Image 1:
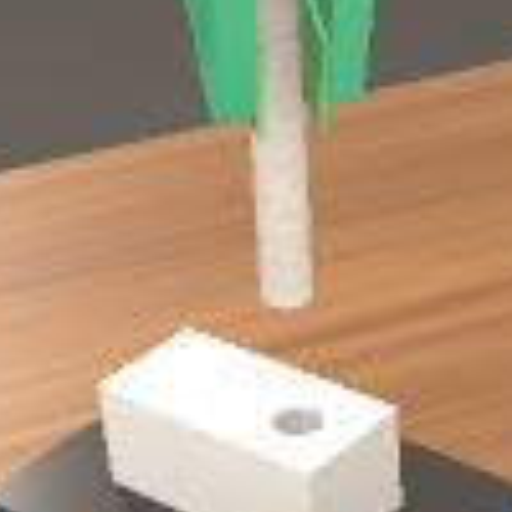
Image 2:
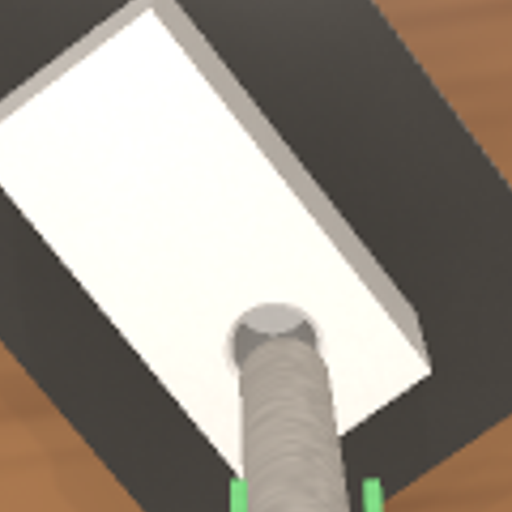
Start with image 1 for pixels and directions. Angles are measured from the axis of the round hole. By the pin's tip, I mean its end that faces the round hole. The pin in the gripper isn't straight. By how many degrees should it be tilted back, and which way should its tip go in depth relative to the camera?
2°, tip toward the camera
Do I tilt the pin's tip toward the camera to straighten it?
Yes.
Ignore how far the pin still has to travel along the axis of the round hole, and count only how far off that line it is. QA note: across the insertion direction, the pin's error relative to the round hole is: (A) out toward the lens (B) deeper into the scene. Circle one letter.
B
